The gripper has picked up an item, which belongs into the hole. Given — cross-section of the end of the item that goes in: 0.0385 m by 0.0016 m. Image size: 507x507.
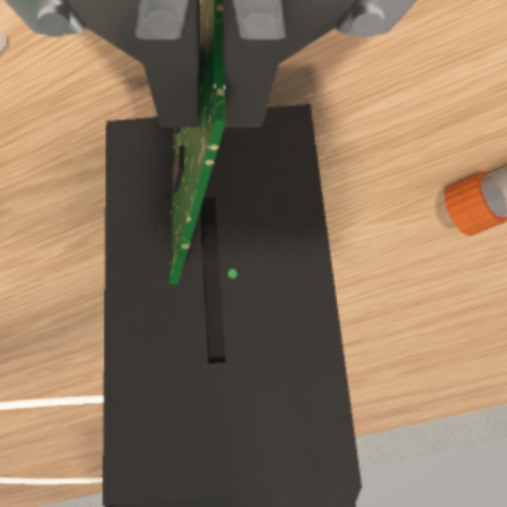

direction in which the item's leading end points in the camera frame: [-0.17, 0.61, 0.78]
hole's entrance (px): [211, 275]
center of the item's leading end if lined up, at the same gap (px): [200, 211]
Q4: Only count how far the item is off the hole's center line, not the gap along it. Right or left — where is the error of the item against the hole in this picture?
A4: Left
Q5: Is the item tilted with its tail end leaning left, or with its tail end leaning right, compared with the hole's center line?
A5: right
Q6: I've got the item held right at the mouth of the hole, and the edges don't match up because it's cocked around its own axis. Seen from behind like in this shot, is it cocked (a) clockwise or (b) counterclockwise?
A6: a
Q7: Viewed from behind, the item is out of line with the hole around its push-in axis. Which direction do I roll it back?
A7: Counterclockwise
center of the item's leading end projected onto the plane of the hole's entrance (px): [189, 264]
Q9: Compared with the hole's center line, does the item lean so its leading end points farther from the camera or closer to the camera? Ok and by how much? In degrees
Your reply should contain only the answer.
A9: closer, 4 deg
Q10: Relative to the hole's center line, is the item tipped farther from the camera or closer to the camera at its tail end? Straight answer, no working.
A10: farther
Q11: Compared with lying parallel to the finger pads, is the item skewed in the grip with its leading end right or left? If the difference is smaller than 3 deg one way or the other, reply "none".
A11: left
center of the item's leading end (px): [175, 198]
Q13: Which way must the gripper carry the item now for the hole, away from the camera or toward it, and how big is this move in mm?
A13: Toward the camera, 3.8 mm.
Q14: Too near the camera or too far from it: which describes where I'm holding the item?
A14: Too far from it.
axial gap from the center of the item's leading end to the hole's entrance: 32.0 mm
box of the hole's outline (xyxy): [199, 196, 225, 363]
